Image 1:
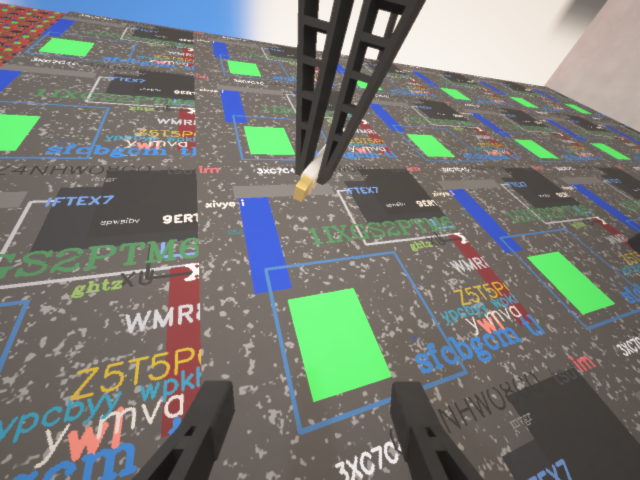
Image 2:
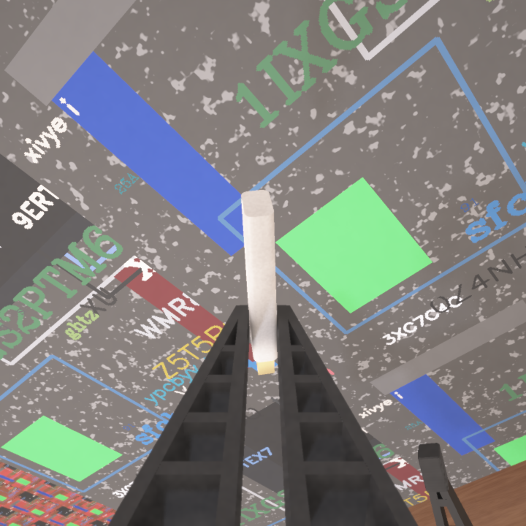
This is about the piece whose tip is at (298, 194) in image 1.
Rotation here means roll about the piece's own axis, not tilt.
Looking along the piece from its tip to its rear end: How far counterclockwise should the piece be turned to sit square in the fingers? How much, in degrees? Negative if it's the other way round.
8

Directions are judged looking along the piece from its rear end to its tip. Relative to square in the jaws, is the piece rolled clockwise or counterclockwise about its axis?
counterclockwise

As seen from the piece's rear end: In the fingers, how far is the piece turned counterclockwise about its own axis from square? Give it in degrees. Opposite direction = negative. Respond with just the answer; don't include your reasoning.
8
